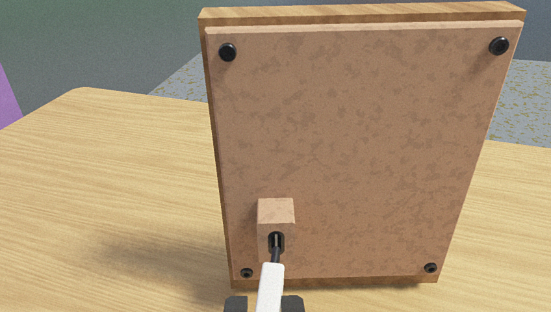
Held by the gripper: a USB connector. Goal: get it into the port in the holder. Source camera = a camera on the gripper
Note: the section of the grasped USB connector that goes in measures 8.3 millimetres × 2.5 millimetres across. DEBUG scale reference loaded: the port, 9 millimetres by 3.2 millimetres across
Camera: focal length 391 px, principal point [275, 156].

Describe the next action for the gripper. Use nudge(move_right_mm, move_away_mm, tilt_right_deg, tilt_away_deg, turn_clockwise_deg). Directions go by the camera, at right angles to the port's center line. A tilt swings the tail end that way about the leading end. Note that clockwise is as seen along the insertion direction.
nudge(0.1, -1.1, 9, -10, -2)

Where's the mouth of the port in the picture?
[276, 243]

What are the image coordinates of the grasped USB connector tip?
[276, 253]

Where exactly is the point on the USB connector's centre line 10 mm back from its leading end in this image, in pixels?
[272, 282]

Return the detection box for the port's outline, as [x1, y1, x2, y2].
[271, 233, 281, 253]

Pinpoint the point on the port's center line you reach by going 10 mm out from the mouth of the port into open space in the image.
[277, 268]

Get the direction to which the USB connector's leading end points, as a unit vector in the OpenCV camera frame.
[0.12, -0.69, 0.71]

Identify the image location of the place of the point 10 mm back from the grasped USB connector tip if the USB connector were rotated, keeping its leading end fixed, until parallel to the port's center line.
[277, 279]

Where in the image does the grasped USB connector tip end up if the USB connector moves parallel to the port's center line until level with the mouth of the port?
[276, 246]
